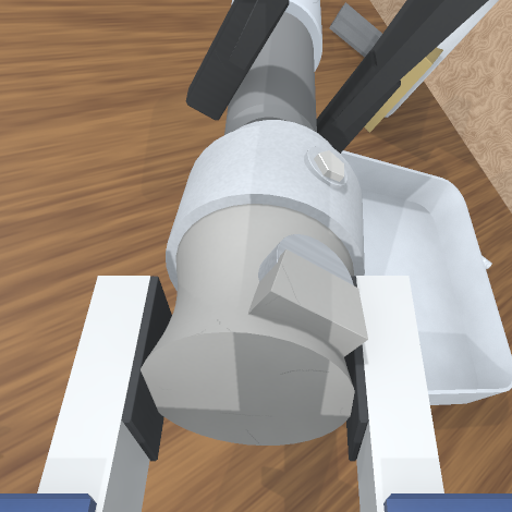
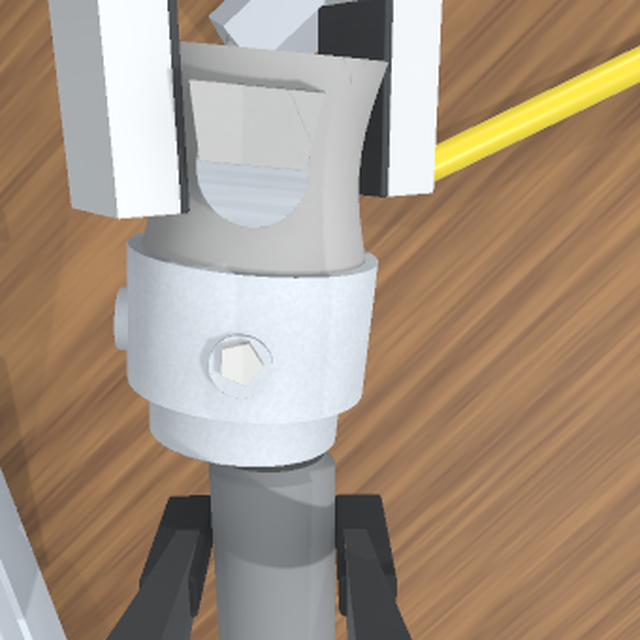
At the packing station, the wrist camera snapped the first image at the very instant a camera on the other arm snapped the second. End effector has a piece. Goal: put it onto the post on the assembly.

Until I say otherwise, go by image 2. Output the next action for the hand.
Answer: Tilt the piece's tail end 6° left and 2° farther from the camera, pivoting on its leading end. Shift the piece 5.0 mm right and 5.5 mm closer to the camera. Then slide it straight on.
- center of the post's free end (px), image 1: [270, 152]
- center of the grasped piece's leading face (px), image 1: [277, 183]
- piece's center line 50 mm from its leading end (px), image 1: [255, 341]
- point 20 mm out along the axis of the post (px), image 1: [268, 209]
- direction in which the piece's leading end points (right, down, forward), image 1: [0.06, -0.78, 0.62]
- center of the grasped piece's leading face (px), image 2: [243, 429]
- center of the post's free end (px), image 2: [271, 452]
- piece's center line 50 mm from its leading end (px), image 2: [261, 138]
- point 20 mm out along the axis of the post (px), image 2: [268, 343]
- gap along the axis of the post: 2.6 mm
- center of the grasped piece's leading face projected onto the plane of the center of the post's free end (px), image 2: [243, 443]
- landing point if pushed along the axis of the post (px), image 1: [278, 176]
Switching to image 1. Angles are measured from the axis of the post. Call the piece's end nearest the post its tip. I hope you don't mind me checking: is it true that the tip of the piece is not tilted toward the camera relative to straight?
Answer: Yes
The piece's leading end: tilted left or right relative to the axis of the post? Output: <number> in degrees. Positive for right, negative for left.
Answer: 4
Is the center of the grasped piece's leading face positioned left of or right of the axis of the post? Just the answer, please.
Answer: right
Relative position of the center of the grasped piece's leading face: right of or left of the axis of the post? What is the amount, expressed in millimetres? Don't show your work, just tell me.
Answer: right, 2.1 mm
